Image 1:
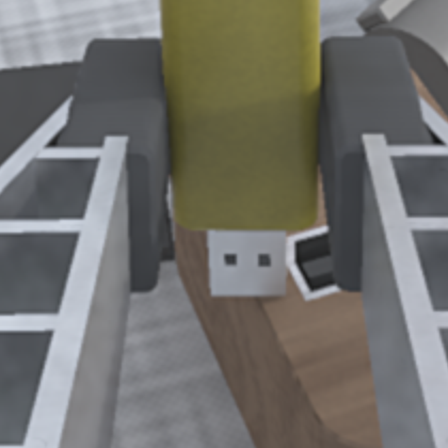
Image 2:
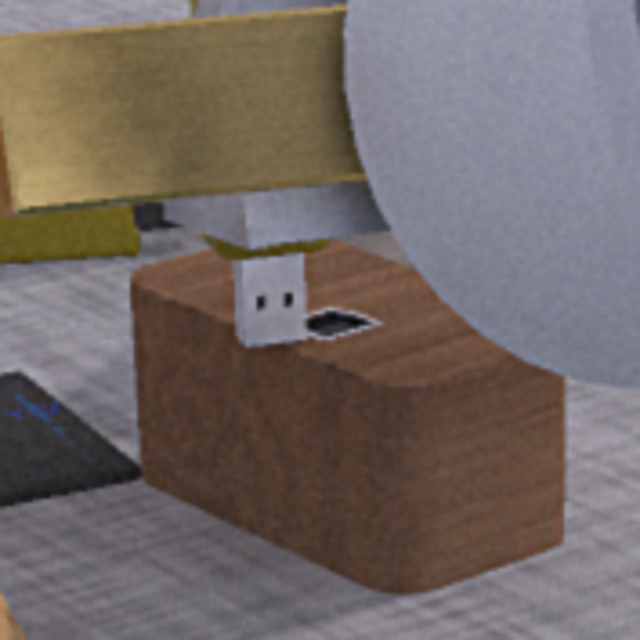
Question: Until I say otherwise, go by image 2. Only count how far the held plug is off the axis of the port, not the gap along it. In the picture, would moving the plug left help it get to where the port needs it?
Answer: No

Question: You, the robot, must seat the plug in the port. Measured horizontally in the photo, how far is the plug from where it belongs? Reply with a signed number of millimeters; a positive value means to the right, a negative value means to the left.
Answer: -8.1 mm

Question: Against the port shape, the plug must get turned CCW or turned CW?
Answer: CCW

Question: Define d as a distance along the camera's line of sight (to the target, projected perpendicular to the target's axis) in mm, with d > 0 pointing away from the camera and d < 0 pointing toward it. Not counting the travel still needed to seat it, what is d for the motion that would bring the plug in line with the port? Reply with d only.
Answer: 4.5

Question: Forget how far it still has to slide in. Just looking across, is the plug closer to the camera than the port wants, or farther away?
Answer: closer
